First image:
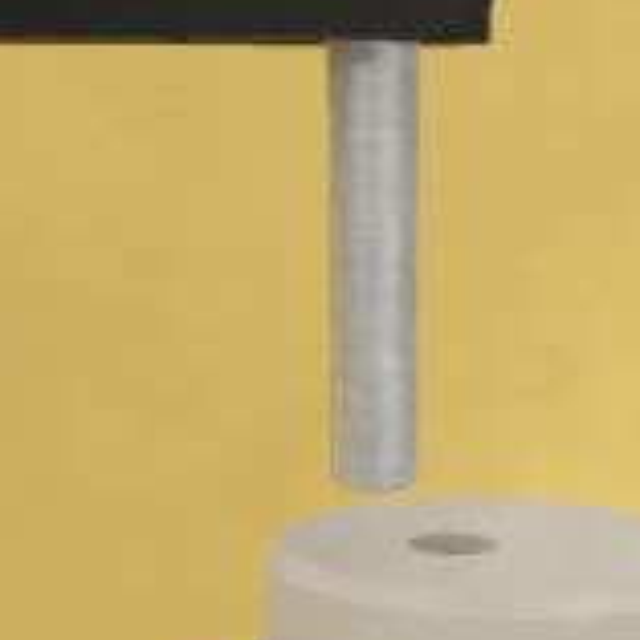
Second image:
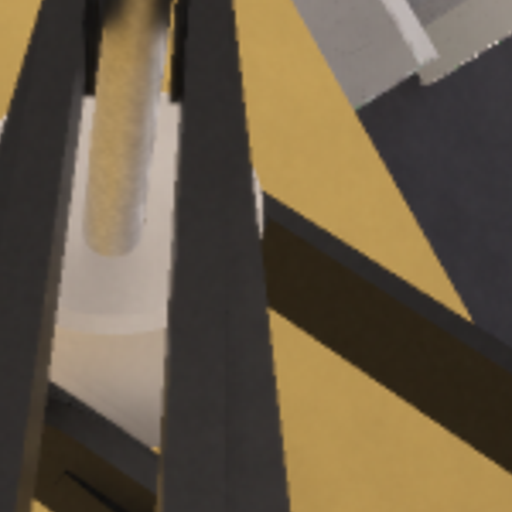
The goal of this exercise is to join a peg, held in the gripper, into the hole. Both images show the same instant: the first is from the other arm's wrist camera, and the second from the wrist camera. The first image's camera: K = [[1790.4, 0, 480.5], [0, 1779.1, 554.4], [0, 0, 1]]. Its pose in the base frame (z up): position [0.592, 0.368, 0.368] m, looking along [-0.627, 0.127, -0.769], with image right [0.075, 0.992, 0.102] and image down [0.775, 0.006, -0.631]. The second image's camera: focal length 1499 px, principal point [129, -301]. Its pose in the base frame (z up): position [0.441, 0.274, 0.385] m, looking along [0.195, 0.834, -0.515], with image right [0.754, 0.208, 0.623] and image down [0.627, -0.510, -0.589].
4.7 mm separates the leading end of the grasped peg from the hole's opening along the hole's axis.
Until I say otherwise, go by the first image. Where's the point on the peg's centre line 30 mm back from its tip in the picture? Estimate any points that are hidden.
[373, 63]
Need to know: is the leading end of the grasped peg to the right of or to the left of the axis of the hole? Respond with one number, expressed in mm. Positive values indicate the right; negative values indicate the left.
-6.0
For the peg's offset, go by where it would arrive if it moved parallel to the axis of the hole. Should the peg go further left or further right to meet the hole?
right
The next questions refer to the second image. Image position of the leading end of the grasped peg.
[111, 233]
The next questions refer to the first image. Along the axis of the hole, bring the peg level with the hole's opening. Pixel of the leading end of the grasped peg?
[372, 546]
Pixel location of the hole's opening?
[453, 543]
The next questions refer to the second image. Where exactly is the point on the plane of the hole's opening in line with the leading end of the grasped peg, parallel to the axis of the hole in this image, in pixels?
[109, 262]
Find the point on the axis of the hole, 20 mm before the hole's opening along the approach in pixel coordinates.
[121, 86]
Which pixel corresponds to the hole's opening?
[114, 215]
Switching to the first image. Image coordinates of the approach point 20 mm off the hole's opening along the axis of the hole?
[462, 277]
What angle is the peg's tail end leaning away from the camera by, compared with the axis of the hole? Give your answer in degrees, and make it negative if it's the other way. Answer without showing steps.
-3
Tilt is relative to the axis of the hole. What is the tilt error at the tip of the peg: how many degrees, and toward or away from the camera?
3° away from the camera
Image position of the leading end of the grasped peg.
[374, 483]
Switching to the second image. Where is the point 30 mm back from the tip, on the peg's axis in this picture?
[134, 33]
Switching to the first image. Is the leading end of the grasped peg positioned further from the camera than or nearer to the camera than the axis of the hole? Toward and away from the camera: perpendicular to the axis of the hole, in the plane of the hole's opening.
Nearer
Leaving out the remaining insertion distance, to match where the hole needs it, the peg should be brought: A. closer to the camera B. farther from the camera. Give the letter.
B
